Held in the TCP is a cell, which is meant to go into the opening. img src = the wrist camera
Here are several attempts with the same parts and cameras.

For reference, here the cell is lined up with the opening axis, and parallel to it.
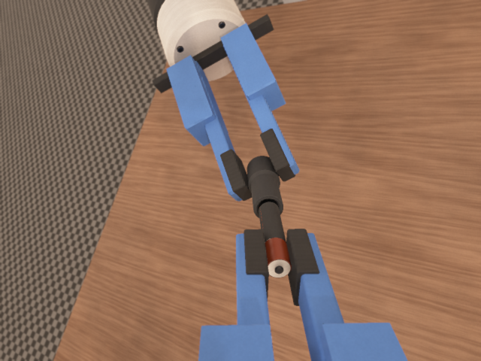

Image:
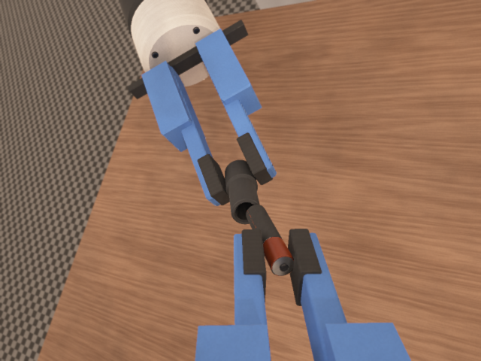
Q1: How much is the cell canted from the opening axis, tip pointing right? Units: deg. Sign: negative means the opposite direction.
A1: -8
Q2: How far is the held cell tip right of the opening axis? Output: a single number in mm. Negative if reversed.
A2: 4.8
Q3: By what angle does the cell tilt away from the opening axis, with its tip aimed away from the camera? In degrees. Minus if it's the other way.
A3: 1

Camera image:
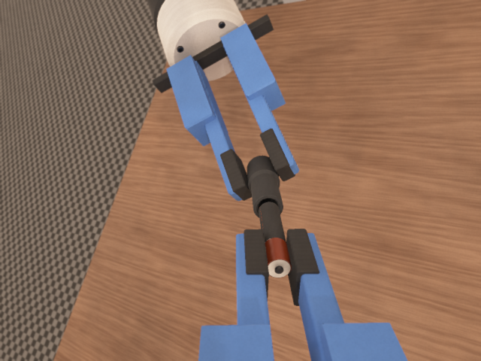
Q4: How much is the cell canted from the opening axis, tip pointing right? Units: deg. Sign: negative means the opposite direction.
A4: 0
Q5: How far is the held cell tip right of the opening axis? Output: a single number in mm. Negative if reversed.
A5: 0.1
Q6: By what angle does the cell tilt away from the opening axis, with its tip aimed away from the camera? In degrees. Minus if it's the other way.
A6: 0
